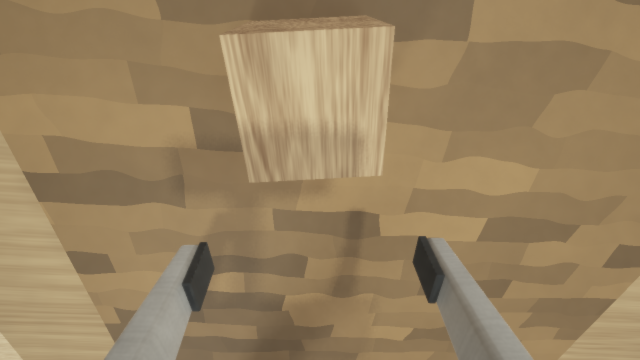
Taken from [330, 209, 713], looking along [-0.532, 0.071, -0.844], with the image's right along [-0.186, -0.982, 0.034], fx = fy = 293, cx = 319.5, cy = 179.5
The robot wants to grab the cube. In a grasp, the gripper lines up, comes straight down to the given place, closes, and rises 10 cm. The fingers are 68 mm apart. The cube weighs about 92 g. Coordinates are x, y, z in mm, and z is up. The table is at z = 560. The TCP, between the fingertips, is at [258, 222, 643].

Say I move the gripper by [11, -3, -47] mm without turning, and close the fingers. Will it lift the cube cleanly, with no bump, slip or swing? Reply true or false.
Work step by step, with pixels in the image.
Open fingertips: [237, 157] and [389, 154]
Their height above the table: 36 mm
Way in: clear.
The fingers overlap it by 17 mm from their tips.
Width at the pads: 53 mm
Once gripped, the pads press on it head-on.
Weight: about 92 g
Center of mass: [311, 93], 25 mm horizontally from the middle of where it's gripped
The pads can hold that.
Answer: true

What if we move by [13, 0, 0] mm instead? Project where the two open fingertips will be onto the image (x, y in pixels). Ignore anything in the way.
[194, 224] and [414, 219]

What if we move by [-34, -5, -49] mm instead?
[270, 227] and [396, 224]

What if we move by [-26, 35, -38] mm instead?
[185, 244] and [322, 240]

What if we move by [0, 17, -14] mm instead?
[178, 234] and [358, 229]

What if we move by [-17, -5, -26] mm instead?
[253, 235] and [407, 231]

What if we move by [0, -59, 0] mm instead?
[388, 225] and [597, 220]

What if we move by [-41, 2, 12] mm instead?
[241, 356] and [422, 349]
